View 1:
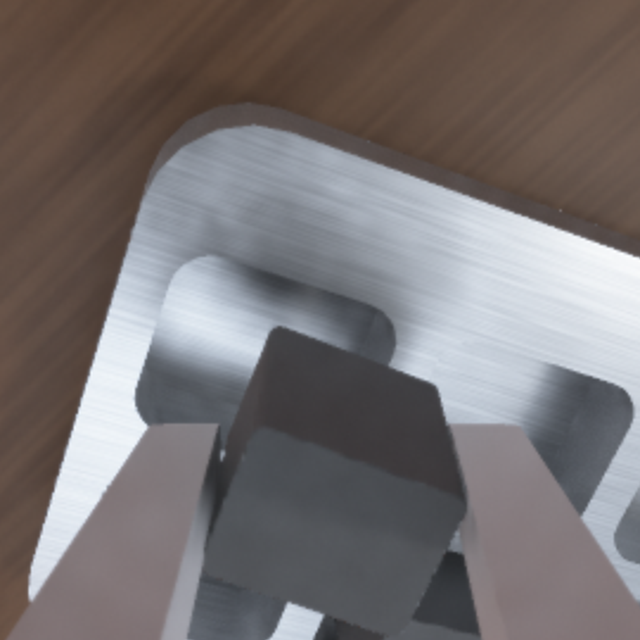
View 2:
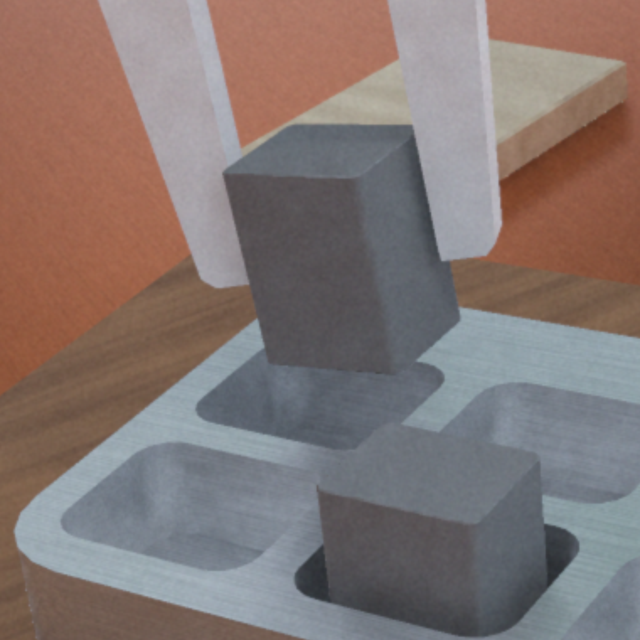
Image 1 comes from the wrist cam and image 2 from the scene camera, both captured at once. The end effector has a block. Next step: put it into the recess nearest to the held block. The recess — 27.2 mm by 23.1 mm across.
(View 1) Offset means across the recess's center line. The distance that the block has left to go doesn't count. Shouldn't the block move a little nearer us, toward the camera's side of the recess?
Yes
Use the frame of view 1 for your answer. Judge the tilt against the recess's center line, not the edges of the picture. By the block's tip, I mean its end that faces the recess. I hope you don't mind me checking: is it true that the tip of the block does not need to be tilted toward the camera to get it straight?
No
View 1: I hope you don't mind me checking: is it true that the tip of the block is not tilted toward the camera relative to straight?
Yes
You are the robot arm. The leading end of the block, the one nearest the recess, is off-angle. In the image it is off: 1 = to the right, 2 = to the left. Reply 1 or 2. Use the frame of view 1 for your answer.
1
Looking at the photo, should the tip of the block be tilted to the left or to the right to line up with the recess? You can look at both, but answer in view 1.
To the left.
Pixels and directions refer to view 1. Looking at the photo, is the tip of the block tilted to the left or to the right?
To the right.
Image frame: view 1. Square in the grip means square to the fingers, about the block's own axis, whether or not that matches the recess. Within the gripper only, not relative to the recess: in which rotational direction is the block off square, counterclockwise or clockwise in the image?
Clockwise
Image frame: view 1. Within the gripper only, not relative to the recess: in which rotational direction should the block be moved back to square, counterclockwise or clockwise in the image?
Counterclockwise
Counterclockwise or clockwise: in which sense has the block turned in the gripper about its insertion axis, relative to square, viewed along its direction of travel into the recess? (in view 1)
Clockwise
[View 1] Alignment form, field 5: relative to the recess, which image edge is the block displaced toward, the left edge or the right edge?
Right edge
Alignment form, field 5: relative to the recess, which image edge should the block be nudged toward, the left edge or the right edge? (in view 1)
Left edge
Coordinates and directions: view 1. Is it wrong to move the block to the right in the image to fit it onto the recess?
Yes
